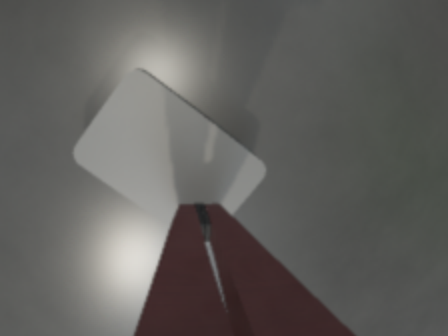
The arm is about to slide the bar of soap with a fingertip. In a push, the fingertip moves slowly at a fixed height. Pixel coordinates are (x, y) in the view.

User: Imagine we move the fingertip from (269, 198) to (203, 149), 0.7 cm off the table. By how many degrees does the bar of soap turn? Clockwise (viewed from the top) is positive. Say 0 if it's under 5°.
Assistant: -13
